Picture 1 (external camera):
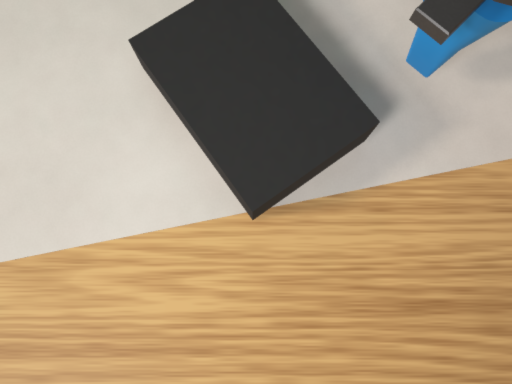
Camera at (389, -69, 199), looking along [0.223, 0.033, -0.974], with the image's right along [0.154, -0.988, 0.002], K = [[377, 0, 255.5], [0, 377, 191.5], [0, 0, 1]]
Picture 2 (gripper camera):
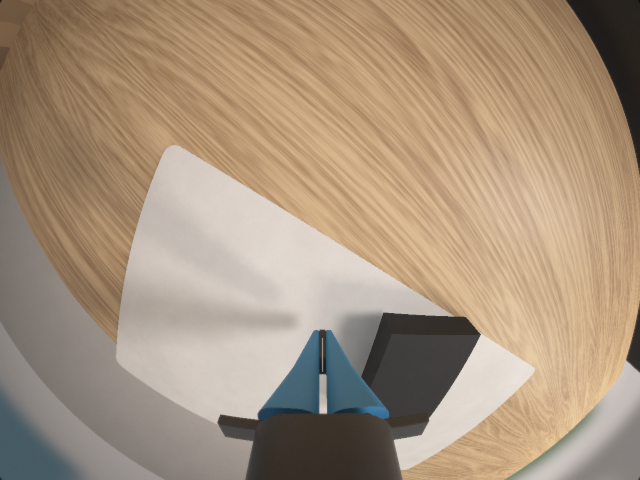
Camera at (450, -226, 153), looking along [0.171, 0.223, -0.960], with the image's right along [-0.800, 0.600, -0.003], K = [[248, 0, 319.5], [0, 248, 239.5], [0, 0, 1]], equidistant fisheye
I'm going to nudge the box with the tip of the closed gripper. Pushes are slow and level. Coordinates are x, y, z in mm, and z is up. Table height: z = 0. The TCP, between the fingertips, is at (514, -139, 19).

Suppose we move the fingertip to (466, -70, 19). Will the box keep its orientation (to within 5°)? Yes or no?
No
